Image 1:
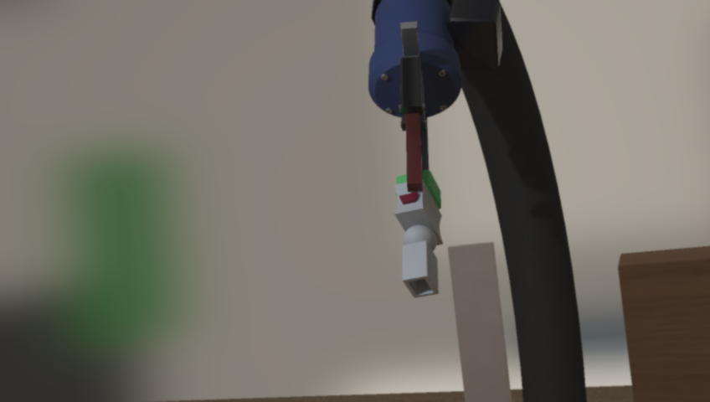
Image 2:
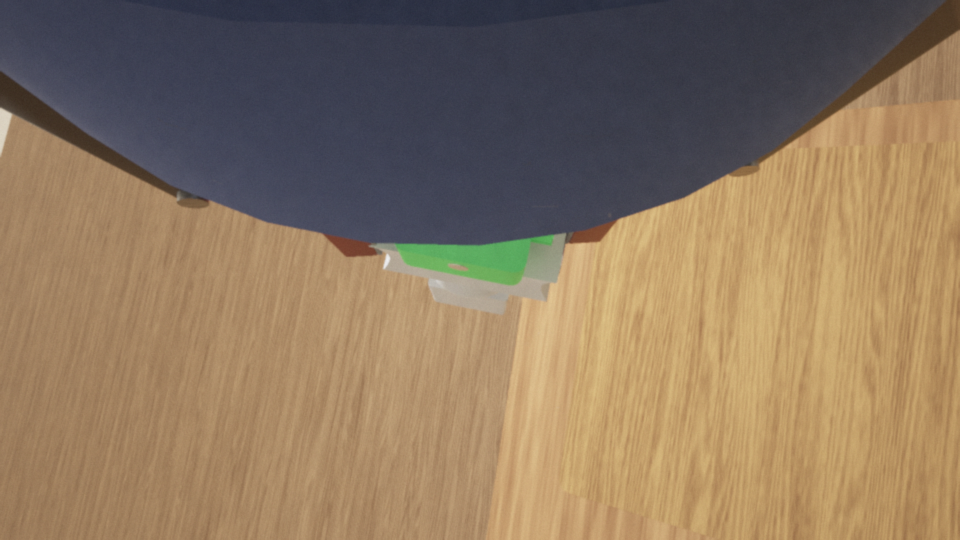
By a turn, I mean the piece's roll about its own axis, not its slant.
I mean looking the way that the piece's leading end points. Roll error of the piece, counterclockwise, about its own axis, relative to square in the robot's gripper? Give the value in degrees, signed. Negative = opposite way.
-15
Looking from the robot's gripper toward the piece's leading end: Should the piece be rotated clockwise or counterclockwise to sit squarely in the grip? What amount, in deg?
counterclockwise, 15 deg
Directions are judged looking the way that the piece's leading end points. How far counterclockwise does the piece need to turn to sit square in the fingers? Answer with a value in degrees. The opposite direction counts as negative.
+15
